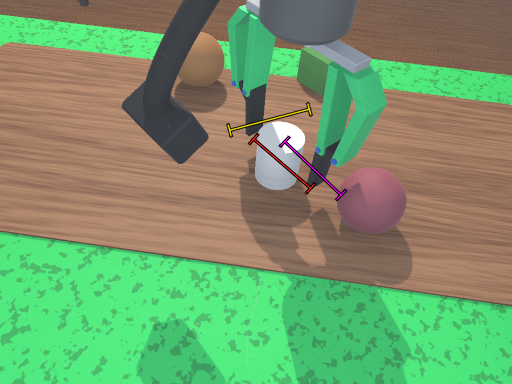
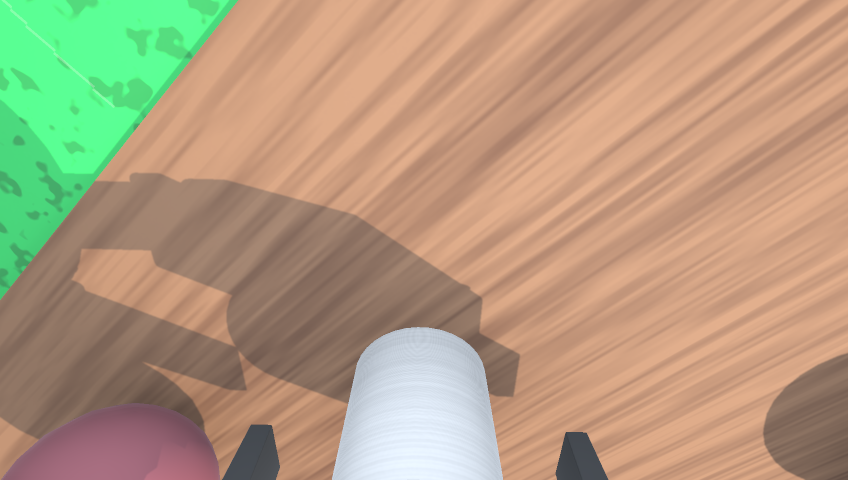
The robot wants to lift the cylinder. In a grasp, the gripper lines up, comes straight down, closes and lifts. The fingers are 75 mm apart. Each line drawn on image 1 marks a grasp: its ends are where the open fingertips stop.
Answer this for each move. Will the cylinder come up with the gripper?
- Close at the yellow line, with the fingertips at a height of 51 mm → No
